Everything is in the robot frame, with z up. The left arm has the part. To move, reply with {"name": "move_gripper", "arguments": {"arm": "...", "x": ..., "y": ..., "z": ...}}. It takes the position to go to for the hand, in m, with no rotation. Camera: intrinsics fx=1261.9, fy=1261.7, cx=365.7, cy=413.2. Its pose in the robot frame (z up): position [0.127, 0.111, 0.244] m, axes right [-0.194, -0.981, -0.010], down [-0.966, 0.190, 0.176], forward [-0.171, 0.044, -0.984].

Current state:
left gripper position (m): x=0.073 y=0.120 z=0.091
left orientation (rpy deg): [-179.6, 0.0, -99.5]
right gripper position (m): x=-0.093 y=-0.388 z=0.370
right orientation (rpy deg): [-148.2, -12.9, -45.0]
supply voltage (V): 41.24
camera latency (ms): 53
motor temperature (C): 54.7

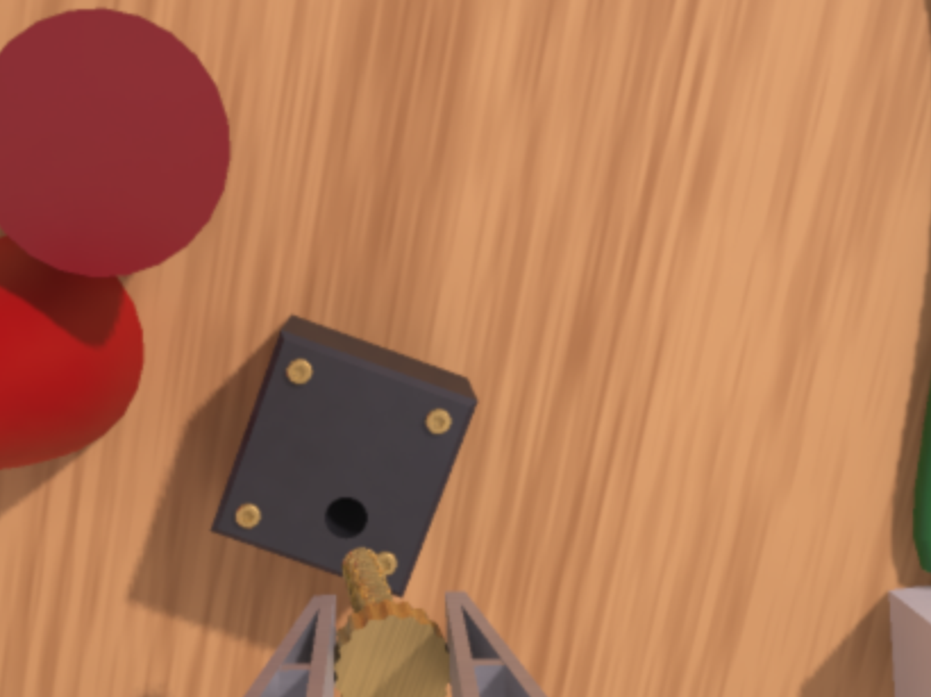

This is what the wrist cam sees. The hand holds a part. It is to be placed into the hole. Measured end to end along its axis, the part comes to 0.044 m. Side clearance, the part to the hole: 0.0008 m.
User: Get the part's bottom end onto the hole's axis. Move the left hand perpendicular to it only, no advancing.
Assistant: {"name": "move_gripper", "arguments": {"arm": "left", "x": 0.074, "y": 0.123, "z": 0.091}}
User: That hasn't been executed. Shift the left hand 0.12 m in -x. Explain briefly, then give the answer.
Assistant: Now at x=0.073 y=0.120 z=0.091
Move by x=-0.120 y=0.000 z=0.000
x: 0.073 - 0.120 = -0.047
y: 0.120 + 0.000 = 0.120
z: 0.091 + 0.000 = 0.091
Answer: {"name": "move_gripper", "arguments": {"arm": "left", "x": -0.047, "y": 0.120, "z": 0.091}}
